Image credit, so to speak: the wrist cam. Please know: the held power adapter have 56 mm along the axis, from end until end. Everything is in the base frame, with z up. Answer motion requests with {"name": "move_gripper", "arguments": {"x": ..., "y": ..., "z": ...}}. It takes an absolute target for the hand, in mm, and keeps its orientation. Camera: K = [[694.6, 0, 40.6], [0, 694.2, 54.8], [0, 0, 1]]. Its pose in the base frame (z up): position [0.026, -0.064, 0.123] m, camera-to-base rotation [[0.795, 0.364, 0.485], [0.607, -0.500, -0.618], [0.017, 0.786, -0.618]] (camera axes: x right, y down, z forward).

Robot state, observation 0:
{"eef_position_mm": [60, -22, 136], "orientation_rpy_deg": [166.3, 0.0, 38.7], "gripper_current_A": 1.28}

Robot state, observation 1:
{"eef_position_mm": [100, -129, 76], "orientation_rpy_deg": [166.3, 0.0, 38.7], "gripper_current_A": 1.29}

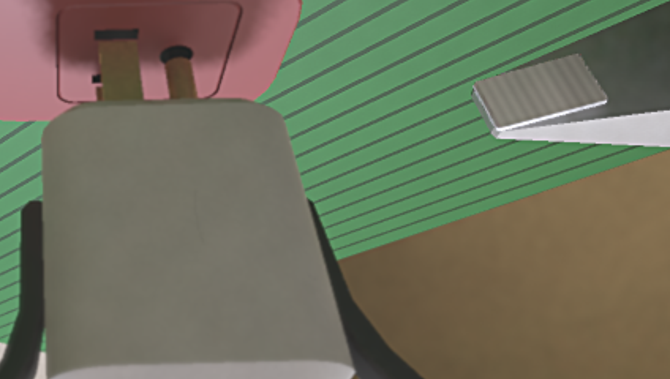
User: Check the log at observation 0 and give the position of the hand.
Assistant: [60, -22, 136]
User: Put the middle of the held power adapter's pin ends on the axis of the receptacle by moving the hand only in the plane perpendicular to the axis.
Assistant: {"name": "move_gripper", "arguments": {"x": 100, "y": -129, "z": 76}}
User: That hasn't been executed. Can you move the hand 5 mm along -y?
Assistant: {"name": "move_gripper", "arguments": {"x": 100, "y": -134, "z": 76}}
